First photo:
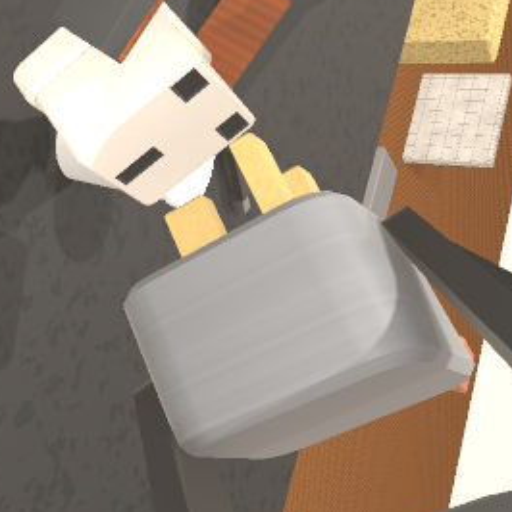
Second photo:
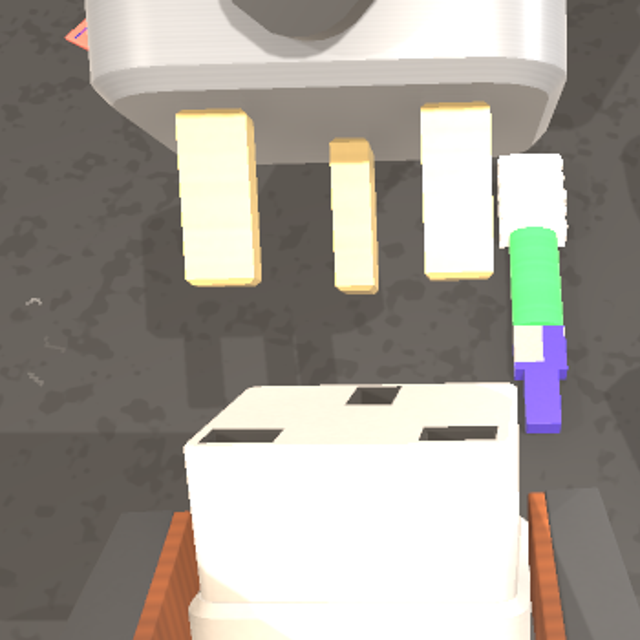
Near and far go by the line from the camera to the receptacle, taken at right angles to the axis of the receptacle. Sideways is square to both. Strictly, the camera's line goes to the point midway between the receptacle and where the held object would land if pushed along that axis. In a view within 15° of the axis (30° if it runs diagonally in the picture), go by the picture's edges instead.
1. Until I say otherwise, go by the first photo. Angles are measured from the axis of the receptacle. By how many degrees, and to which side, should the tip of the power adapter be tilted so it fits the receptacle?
10.9° to the left

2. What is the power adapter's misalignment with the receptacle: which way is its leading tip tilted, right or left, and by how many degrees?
Right, 10.9 degrees

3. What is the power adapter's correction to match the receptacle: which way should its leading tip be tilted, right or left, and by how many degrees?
Left, 10.9 degrees

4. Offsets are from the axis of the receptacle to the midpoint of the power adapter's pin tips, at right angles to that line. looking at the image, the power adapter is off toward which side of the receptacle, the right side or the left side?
the right side

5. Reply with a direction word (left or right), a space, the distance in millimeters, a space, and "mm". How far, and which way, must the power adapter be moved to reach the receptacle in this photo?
left 2.4 mm

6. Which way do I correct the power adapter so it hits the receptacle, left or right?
left

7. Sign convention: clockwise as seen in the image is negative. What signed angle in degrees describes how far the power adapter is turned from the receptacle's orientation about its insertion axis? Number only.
4.6

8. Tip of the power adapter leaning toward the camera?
Yes

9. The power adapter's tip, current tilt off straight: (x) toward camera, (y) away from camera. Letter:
x

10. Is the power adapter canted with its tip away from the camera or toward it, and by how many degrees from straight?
Tip toward the camera, 1.8°
